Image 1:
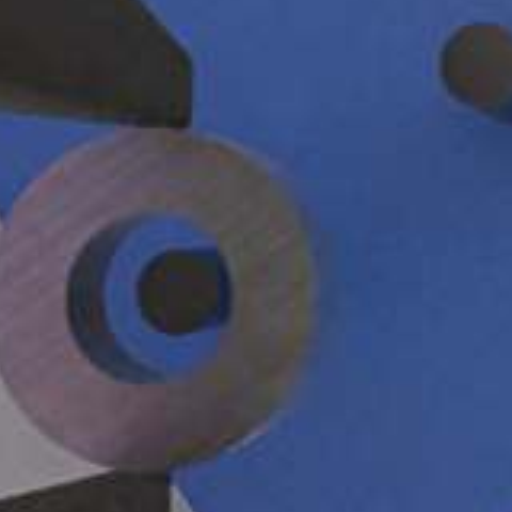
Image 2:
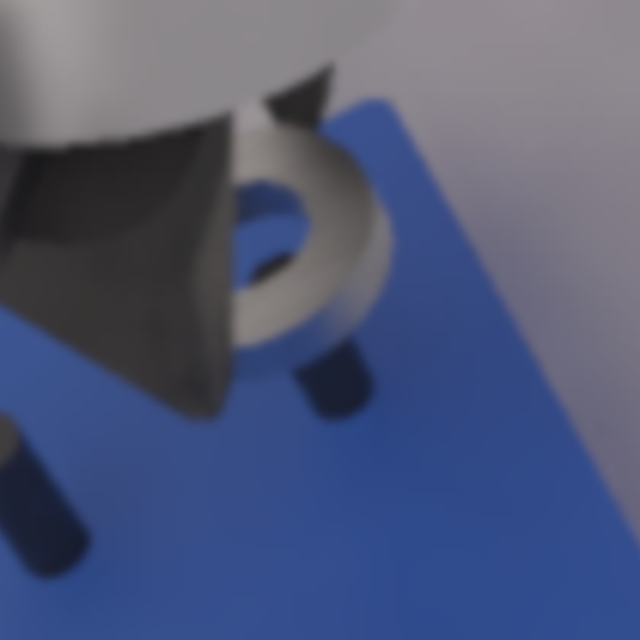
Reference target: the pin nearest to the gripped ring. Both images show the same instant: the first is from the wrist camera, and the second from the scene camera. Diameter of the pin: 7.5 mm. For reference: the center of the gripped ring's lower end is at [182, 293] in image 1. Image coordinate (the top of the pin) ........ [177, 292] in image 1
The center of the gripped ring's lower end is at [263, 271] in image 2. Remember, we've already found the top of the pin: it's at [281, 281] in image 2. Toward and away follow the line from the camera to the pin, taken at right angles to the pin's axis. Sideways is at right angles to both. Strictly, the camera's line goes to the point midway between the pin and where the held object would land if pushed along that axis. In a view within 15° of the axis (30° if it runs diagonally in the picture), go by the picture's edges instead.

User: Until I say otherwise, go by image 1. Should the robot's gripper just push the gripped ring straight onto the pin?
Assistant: Yes. It's lined up and straight, so push it straight on.
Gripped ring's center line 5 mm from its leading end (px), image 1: [157, 297]
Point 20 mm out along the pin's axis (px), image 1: [62, 308]
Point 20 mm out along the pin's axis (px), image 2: [221, 173]
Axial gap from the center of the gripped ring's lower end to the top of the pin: 2 mm
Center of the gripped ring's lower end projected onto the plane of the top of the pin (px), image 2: [269, 281]
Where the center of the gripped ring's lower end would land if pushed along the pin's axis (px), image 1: [191, 292]
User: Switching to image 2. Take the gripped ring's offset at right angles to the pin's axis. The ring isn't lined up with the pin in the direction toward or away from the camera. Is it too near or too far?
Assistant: Too far
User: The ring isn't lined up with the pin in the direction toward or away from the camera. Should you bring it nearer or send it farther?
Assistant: Nearer
